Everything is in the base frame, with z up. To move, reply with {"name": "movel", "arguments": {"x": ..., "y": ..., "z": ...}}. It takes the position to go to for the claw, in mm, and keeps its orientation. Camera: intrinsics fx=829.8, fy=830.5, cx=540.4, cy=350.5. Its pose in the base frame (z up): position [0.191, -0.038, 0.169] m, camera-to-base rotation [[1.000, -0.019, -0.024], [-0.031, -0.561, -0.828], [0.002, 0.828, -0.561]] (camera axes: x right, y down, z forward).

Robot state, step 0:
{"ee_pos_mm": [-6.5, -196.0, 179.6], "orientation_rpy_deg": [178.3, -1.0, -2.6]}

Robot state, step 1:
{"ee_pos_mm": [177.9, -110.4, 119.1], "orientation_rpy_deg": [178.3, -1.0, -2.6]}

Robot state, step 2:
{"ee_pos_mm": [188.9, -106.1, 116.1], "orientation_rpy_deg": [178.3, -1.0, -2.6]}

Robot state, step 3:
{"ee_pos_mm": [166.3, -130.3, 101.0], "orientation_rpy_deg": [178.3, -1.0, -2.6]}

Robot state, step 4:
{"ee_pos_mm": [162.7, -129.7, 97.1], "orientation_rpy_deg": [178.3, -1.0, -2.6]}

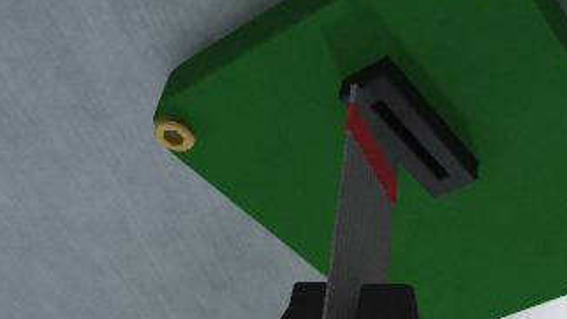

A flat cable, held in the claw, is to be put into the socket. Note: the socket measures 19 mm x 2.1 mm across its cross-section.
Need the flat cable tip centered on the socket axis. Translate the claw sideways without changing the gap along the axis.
{"name": "movel", "arguments": {"x": 167.1, "y": -136.5, "z": 97.1}}
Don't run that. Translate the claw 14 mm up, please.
{"name": "movel", "arguments": {"x": 162.7, "y": -129.7, "z": 111.1}}
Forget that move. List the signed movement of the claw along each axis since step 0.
[169.2, 66.3, -82.5]
